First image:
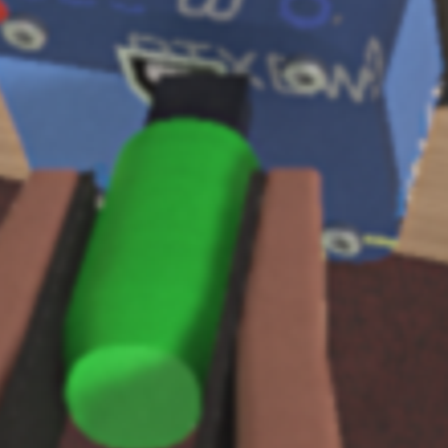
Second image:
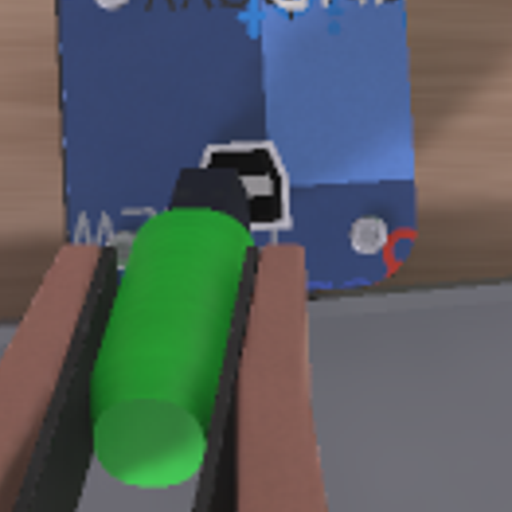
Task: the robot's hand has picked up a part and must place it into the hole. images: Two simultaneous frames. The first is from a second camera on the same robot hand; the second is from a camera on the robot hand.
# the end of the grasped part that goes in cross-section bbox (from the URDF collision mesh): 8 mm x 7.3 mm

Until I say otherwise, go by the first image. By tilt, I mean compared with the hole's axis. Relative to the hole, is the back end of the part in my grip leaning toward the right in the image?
Yes
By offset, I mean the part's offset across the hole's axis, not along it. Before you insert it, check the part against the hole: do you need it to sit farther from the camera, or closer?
Farther
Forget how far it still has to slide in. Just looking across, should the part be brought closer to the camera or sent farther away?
farther away
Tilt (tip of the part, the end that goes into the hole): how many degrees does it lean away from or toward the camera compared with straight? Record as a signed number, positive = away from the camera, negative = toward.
29.8°
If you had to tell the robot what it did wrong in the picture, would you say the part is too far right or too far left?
I'd say it's too far right.
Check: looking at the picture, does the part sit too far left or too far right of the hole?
Too far right
